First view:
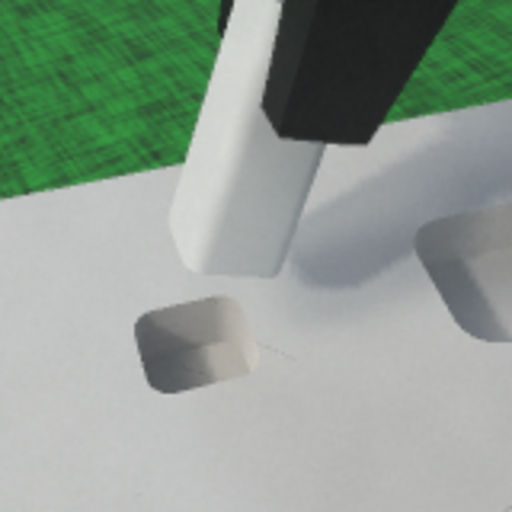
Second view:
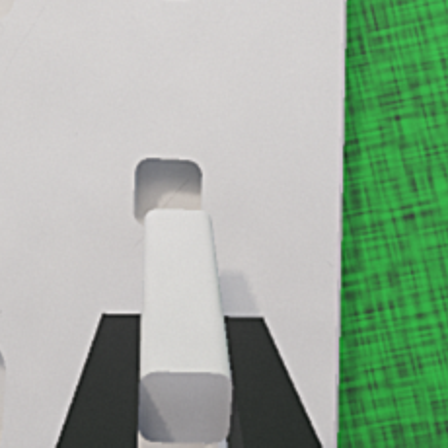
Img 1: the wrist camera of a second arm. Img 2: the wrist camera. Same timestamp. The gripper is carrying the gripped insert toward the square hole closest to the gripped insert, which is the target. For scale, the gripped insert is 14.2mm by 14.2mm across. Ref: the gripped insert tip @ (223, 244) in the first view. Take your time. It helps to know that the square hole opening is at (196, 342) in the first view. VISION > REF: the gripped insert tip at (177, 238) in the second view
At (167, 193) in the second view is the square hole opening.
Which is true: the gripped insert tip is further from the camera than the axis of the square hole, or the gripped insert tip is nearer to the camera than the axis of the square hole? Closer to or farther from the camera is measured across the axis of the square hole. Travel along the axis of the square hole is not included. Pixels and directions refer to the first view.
further

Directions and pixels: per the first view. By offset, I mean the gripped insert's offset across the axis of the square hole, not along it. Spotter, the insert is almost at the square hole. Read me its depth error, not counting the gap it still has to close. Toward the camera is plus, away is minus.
-4.1 mm
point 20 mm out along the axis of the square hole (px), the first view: (187, 238)
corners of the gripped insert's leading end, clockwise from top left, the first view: (163, 211), (256, 218), (285, 278), (187, 273)
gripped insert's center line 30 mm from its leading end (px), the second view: (182, 356)

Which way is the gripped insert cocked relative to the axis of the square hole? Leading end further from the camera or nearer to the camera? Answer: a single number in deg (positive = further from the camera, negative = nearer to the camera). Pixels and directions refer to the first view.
-8

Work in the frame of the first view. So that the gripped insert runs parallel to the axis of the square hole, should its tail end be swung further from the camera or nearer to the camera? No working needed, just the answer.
nearer
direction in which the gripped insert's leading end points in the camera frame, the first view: [-0.31, 0.86, 0.41]
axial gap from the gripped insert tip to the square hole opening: 14.7 mm
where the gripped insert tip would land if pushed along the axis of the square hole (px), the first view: (227, 318)
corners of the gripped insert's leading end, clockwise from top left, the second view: (144, 208), (212, 210), (209, 267), (143, 265)

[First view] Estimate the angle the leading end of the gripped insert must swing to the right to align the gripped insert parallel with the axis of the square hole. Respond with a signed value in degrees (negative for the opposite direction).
18
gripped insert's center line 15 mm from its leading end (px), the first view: (254, 153)
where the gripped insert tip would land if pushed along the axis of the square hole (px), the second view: (179, 217)
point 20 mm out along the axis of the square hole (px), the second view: (162, 219)

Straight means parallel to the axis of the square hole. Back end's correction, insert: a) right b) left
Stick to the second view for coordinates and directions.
b

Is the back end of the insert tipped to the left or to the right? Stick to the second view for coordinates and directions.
right
